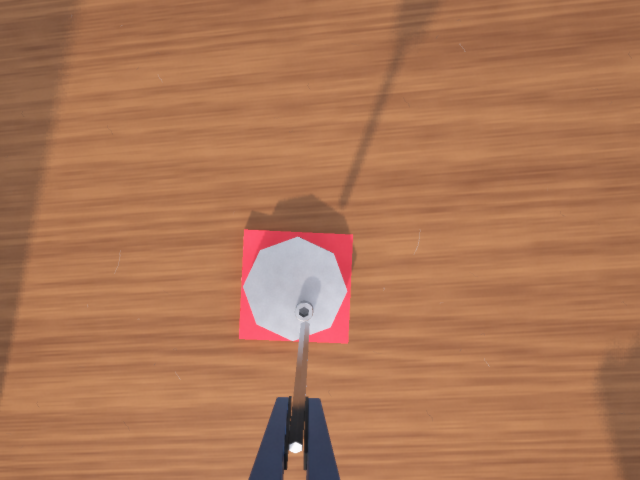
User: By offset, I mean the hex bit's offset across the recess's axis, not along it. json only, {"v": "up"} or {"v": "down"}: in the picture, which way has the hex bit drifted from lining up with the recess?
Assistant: {"v": "down"}
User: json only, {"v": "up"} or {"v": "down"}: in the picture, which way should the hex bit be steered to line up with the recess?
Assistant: {"v": "up"}
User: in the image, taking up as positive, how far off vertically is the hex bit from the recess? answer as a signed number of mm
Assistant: -4 mm
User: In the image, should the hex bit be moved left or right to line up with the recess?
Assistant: Left
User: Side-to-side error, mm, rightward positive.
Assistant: 1 mm
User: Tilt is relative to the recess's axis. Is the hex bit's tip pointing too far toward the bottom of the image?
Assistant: No
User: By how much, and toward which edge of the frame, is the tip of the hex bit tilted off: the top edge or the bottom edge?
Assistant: 19° toward the top edge
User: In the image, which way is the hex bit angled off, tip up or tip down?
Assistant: Tip up
